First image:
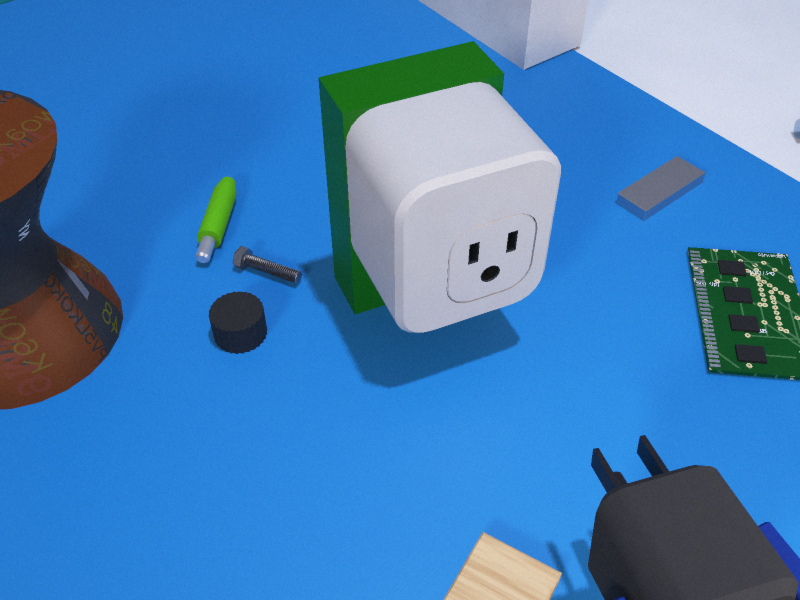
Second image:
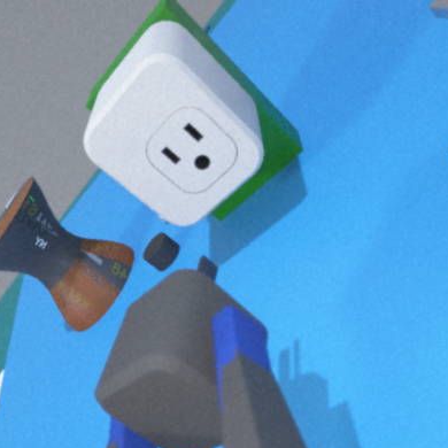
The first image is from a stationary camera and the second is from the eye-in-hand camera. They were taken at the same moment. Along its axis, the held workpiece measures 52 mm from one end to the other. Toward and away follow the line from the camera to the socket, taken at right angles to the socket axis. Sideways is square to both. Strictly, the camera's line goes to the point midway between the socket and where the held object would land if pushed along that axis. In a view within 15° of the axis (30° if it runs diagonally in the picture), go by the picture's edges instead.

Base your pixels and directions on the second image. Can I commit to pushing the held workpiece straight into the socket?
Not yet. Swing the held workpiece's back end 10 degrees right, pivoting on its tip. Shift the held workpiece 6 mm left and 7 mm closer to the camera. Then guide it straight in.
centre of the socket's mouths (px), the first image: (491, 259)
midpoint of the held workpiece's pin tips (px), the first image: (615, 462)
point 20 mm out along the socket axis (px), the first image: (524, 304)
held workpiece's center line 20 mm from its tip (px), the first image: (653, 525)
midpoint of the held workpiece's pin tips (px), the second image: (207, 282)
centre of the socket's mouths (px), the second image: (191, 152)
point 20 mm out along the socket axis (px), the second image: (190, 178)
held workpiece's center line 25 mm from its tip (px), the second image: (191, 340)
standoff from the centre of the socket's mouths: 71 mm
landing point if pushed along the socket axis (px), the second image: (206, 168)
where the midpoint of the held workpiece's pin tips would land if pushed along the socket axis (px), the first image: (487, 280)
